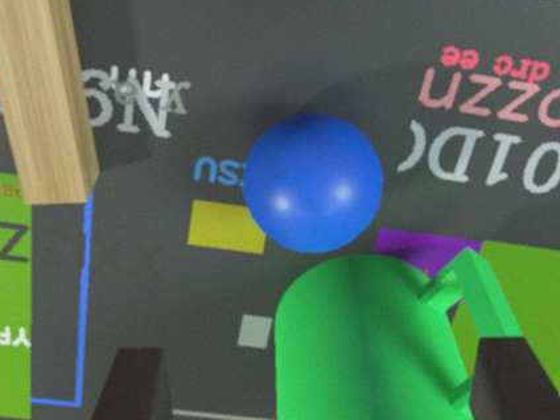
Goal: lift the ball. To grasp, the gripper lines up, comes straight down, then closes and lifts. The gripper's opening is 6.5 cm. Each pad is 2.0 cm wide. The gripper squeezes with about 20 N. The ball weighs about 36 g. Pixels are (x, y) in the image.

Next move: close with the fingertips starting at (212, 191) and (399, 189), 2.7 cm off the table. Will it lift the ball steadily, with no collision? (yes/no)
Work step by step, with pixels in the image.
Way in: clear.
The fingers overlap it by 2.2 cm from their tips.
Width at the pads: 4.7 cm
Once gripped, the pads press on it about 10° from head-on.
Weight: about 36 g
Center of mass: (312, 182), 0.1 cm horizontally from the middle of where it's gripped
The pads can hold that.
Answer: yes
